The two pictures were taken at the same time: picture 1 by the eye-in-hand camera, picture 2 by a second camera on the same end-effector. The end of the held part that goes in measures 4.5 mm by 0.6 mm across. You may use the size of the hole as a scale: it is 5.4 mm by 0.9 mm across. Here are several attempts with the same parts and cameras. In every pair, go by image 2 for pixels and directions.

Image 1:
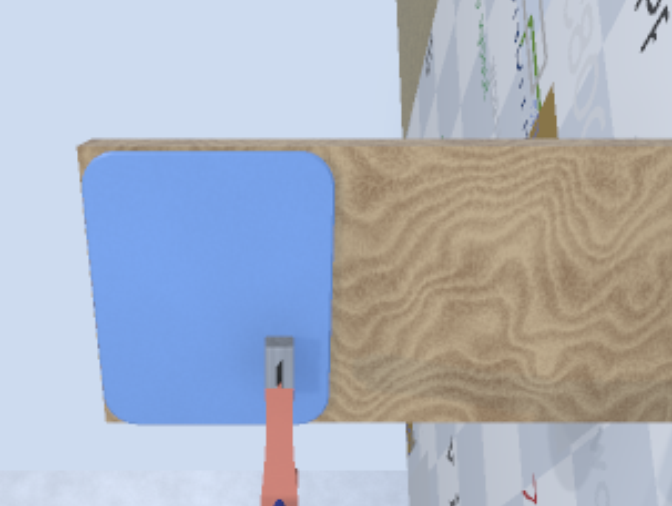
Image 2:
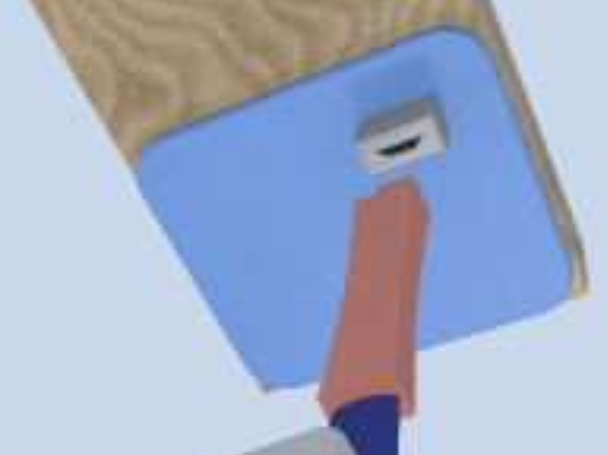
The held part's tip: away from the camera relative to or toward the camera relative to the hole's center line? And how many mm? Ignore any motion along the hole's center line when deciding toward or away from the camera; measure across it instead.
0.0 mm

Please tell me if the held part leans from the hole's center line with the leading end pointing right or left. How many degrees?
0°

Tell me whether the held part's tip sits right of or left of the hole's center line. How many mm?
0.0 mm

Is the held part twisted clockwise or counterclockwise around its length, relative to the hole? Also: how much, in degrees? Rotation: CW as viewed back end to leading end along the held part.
0°

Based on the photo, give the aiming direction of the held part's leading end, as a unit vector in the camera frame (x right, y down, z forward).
[0.10, -0.58, 0.81]

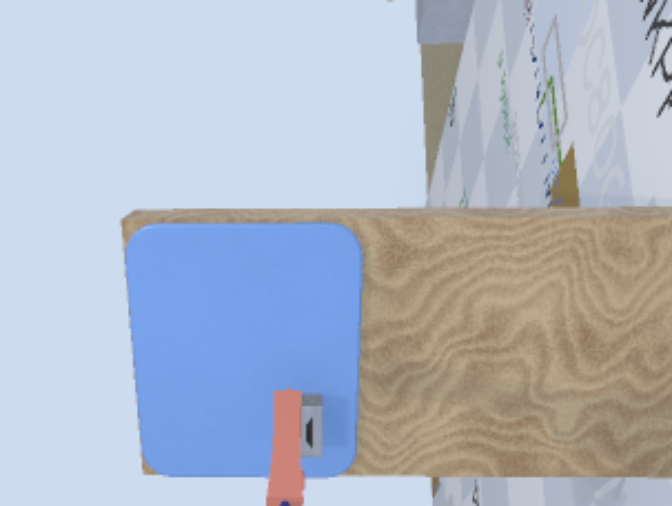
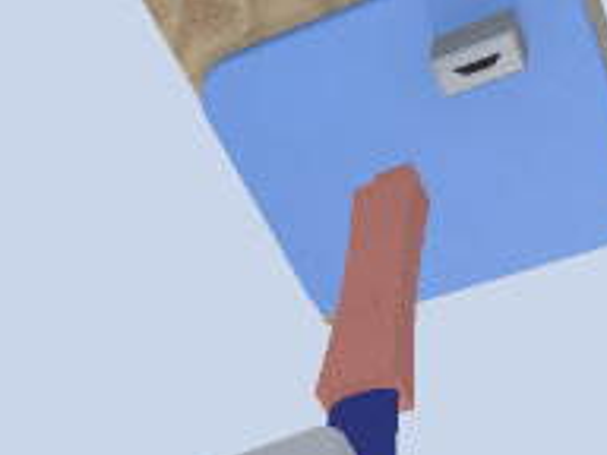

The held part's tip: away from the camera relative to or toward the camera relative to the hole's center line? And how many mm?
Away, 8.3 mm

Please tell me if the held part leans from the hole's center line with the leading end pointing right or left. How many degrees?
Left, 1°

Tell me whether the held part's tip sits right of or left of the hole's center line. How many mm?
Left, 7.5 mm

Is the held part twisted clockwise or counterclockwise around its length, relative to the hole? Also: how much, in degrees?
Clockwise, 1°

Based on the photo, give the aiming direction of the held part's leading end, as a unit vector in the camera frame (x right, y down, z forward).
[0.10, -0.60, 0.79]

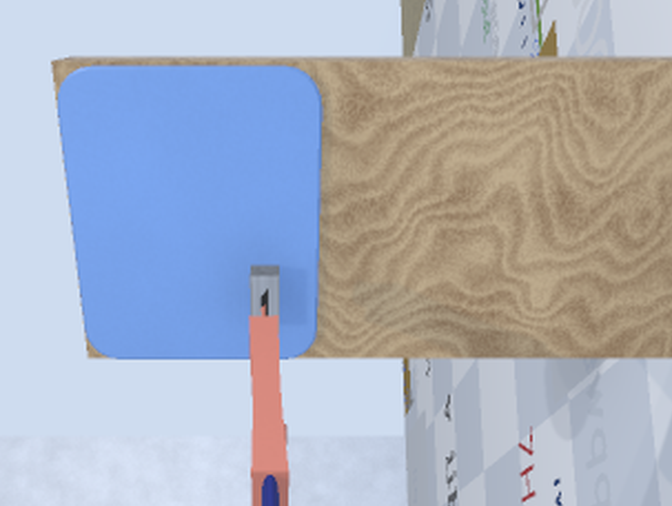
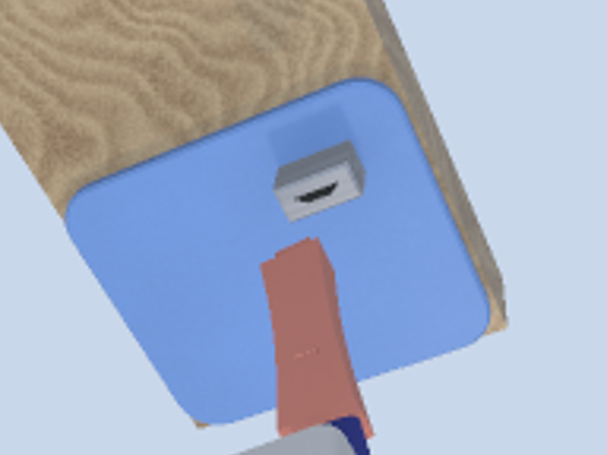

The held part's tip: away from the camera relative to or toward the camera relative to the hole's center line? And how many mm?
Away, 1.2 mm

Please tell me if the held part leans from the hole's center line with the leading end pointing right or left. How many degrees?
Left, 8°

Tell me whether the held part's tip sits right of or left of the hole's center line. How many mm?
Left, 1.7 mm

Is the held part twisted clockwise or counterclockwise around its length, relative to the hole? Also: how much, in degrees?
0°

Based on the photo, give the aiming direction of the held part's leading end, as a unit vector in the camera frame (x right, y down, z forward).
[-0.11, -0.47, 0.88]
